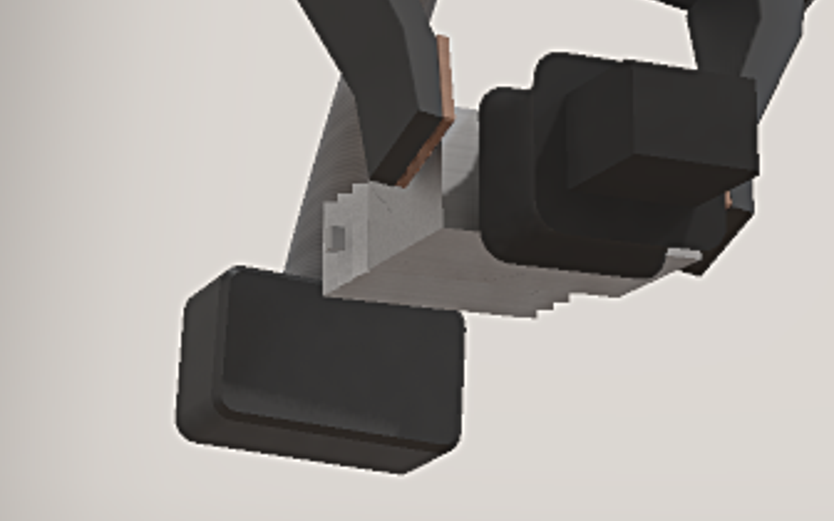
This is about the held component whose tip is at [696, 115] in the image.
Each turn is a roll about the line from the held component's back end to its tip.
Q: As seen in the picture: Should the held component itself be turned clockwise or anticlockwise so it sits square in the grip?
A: Clockwise
